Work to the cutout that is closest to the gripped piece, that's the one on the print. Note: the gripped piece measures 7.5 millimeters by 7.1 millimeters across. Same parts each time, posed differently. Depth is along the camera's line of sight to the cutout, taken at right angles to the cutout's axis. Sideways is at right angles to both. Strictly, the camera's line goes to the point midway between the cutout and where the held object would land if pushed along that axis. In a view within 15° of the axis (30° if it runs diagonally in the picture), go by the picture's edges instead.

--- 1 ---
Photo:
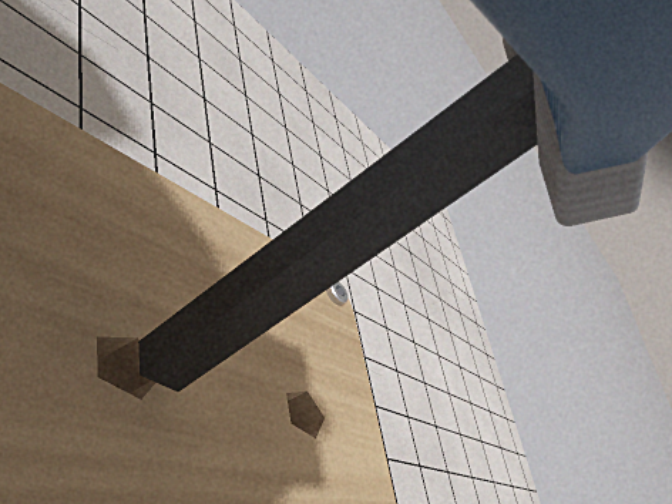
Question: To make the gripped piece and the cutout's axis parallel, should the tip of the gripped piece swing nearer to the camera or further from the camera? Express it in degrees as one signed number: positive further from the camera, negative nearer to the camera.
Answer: -7

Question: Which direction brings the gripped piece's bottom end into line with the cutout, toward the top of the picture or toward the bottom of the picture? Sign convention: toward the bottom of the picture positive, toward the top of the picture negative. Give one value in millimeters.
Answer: -2

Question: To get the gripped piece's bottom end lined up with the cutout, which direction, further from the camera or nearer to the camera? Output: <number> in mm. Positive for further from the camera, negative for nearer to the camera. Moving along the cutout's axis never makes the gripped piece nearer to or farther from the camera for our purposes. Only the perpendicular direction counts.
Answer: -1

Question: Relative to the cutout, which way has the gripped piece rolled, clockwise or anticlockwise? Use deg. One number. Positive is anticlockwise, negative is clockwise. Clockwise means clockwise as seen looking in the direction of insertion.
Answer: 0

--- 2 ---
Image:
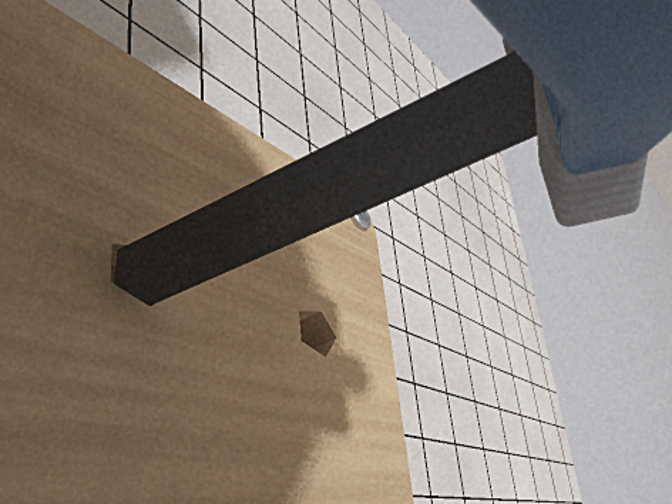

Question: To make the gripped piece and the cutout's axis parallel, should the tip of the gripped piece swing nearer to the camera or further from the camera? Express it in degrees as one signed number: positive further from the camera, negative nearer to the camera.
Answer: -4

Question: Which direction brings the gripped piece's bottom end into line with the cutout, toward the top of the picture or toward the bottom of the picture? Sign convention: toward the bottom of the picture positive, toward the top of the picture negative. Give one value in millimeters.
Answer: 0

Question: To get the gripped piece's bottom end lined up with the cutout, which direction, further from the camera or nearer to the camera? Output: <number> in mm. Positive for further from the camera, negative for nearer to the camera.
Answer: 2

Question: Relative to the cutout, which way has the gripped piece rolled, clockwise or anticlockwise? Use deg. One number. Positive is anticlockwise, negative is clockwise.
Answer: -2

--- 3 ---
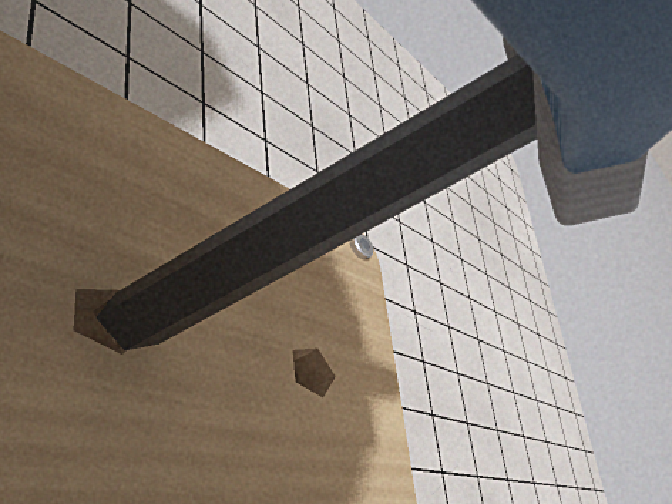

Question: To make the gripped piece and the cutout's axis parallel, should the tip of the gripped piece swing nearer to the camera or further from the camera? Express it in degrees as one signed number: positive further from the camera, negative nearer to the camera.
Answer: 3

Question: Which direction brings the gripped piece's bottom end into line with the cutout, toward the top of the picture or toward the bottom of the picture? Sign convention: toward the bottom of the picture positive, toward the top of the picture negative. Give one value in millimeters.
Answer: -2

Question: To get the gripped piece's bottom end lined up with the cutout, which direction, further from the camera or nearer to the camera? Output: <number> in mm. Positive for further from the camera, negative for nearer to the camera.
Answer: -1

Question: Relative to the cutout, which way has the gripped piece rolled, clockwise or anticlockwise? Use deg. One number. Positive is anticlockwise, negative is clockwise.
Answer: -27

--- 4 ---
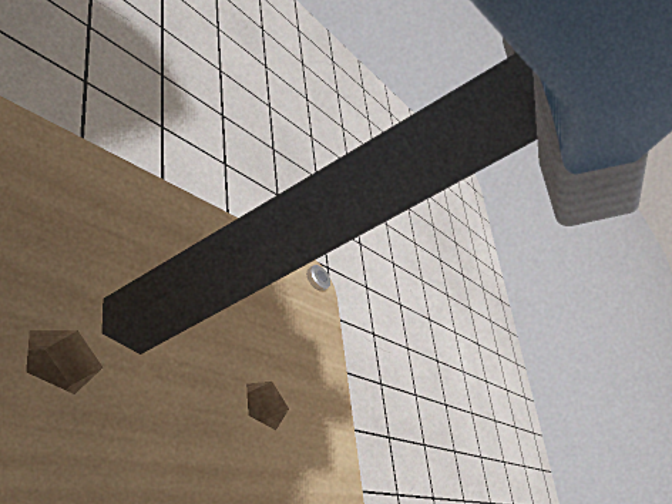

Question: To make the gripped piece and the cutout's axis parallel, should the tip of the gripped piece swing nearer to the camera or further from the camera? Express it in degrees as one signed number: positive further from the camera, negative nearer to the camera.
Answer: 0

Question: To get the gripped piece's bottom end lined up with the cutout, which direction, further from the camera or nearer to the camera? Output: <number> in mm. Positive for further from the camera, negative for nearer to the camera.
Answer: -2

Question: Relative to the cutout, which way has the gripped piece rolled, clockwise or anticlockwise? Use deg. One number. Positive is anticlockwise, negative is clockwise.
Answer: 0

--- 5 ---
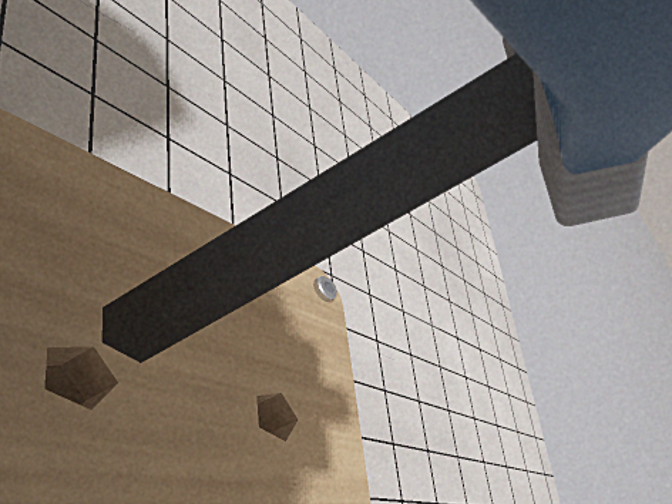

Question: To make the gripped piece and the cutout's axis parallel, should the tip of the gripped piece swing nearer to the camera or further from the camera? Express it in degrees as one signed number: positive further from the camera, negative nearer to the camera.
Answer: 1

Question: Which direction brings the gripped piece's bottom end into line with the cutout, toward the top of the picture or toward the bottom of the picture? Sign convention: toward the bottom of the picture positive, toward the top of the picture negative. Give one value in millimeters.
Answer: 1

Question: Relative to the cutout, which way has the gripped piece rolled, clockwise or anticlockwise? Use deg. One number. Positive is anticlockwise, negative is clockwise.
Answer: 0

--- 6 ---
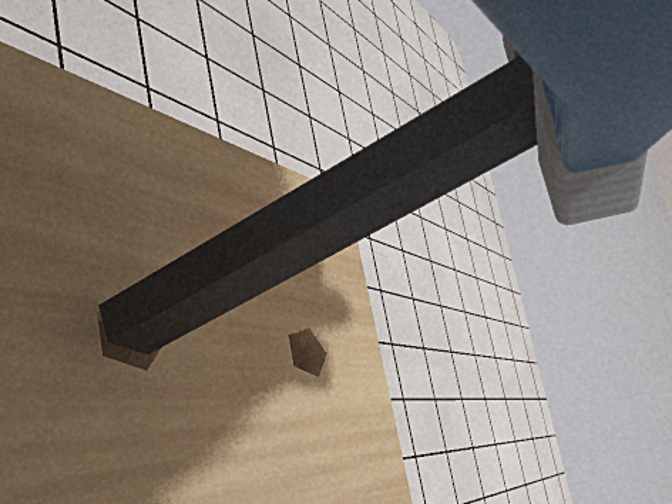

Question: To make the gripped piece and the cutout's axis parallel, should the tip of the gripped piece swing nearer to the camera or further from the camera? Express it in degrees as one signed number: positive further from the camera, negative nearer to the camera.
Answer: 3

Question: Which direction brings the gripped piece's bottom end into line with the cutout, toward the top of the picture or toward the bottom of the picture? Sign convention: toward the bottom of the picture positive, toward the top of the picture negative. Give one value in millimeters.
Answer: 1

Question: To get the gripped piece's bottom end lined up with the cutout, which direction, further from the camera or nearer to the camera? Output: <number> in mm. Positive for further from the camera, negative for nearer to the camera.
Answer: 2

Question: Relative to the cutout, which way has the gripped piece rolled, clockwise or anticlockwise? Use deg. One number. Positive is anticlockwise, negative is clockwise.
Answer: 3

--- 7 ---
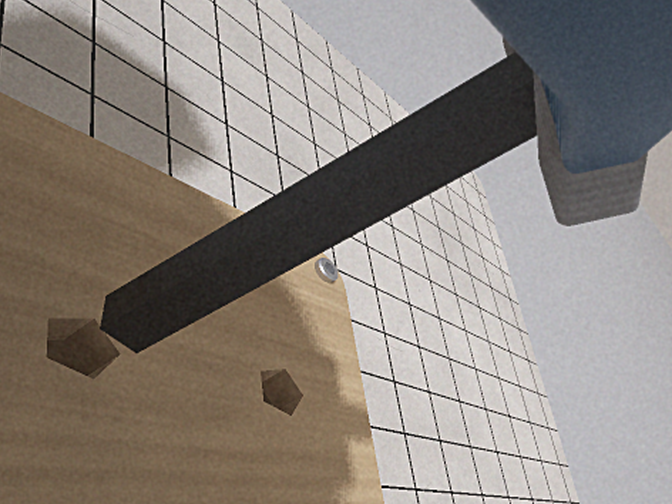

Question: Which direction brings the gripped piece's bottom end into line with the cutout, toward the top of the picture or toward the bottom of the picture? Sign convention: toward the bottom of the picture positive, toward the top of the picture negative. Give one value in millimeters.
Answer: -1

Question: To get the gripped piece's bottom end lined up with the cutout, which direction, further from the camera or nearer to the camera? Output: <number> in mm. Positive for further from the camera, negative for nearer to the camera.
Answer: 1

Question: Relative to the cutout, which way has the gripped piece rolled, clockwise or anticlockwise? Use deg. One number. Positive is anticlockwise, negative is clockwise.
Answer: -7
